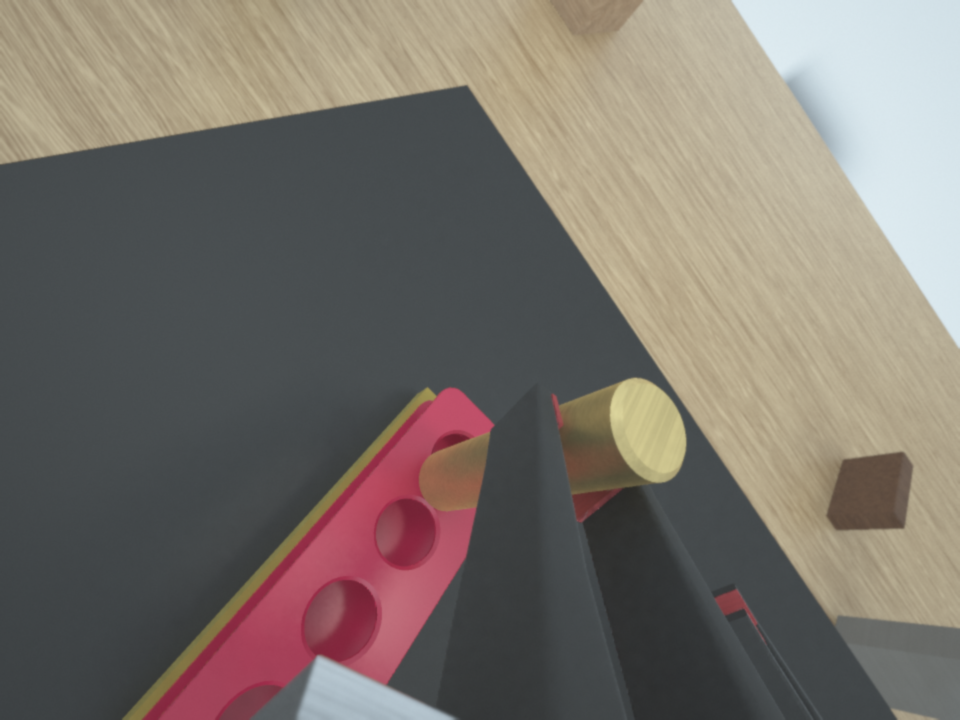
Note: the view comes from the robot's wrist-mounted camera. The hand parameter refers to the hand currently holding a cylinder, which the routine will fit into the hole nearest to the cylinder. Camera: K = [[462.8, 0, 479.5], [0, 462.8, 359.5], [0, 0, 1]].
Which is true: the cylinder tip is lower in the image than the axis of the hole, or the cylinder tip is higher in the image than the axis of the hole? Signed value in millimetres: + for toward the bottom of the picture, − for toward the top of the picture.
+6.4

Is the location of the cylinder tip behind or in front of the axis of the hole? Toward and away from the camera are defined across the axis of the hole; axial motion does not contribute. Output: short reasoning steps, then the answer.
Tip at (444, 480), hole at (459, 461)
Gap along the axis ≈ 0.2 mm
Pushed straight in, it lands at (444, 480)
Its miss has a component of 19.9 px toward the viewer
Scale that way ≈ 1.95 px/mm
Offset = 19.9 / 1.95 = 10.2 mm
=> in front
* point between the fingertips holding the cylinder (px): (562, 443)
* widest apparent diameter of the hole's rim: 59 px
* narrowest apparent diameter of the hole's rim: 50 px
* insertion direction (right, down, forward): [-0.51, 0.32, 0.80]
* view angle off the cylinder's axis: 27°
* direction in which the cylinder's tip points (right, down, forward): [-0.51, 0.32, 0.80]
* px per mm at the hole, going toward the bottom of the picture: 2.2
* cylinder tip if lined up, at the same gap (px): (459, 461)
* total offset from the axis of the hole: 12.1 mm
